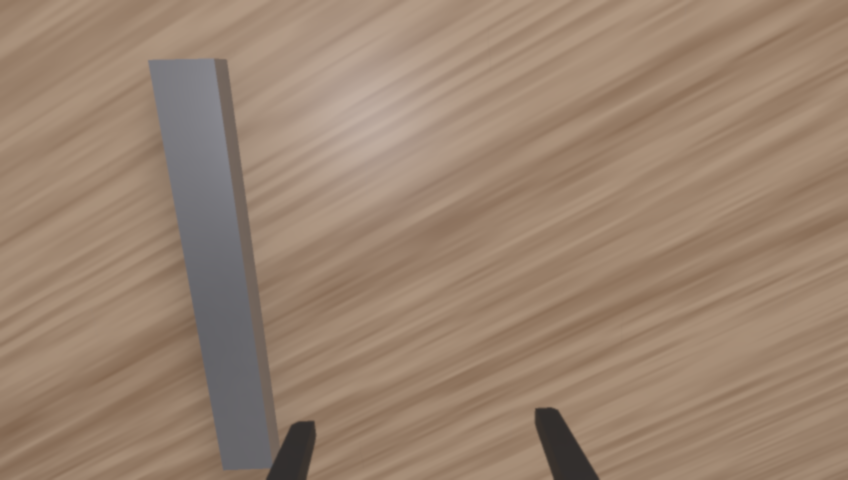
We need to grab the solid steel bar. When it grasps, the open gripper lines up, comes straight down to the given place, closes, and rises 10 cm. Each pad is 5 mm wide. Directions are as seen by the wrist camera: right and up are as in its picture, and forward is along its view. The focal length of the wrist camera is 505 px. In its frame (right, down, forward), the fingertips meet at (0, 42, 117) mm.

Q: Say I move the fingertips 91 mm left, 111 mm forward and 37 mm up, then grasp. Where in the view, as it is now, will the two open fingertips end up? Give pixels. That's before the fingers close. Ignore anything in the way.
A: (166, 253) and (279, 248)

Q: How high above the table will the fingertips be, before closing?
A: 5 mm

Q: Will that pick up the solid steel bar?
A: Yes.

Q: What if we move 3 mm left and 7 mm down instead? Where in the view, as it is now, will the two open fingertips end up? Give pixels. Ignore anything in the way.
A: (303, 459) and (522, 446)

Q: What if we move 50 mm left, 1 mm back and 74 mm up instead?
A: (95, 107) and (317, 96)

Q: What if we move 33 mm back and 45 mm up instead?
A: (272, 232) and (578, 216)

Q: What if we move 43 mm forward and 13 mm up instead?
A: (344, 335) and (504, 326)
